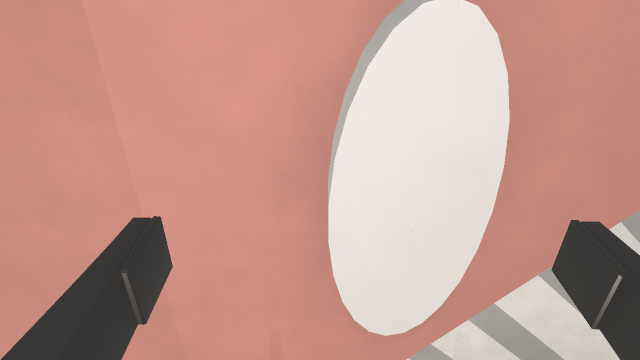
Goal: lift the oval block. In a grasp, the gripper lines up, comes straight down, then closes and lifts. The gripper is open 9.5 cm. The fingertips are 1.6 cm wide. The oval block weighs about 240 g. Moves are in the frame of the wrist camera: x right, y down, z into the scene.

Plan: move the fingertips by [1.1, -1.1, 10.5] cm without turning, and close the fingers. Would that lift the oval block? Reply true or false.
false
